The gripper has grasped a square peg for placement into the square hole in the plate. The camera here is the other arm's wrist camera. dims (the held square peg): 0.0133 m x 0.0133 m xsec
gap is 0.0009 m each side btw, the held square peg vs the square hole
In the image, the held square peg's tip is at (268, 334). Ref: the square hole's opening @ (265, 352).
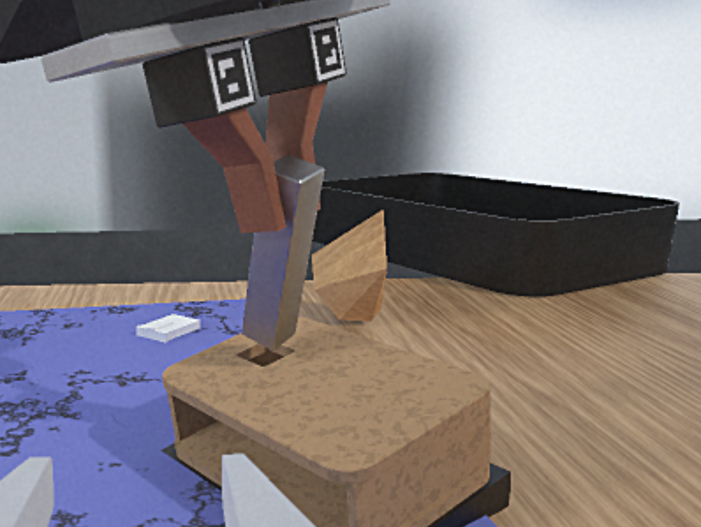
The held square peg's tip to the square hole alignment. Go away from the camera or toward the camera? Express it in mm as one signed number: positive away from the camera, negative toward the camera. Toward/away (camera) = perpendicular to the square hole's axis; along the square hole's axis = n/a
4
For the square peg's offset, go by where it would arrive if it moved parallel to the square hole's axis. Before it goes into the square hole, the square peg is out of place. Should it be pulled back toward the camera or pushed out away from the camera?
Pushed out
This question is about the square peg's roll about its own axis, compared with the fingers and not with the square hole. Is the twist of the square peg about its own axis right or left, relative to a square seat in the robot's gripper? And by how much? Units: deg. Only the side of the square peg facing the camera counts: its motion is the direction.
right, 0.1°
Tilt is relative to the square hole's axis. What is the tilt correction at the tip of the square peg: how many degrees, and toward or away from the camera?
13.9° toward the camera
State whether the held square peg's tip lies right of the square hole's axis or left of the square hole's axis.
right
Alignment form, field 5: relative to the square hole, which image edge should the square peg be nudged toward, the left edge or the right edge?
Left edge
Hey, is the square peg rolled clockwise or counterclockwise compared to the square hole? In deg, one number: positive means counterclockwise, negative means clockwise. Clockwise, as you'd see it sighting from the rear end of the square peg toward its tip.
13.2
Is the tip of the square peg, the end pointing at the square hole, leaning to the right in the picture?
No
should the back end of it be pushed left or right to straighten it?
left
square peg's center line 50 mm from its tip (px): (288, 200)
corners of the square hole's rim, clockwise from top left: (234, 355), (267, 339), (296, 350), (263, 367)
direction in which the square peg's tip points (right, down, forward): [-0.04, 0.79, 0.62]
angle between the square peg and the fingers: 25.0°
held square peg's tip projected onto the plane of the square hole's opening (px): (271, 357)
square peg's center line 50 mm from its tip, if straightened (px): (250, 187)
